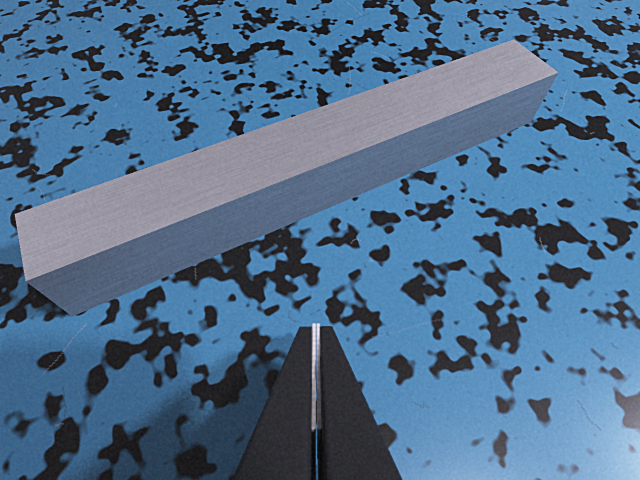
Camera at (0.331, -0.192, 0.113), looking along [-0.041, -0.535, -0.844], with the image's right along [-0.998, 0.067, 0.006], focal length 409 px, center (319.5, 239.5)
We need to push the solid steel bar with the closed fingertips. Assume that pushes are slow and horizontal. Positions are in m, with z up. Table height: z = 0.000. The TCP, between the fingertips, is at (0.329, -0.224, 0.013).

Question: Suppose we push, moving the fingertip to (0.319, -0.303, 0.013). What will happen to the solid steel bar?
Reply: It slides along with almost no turn.
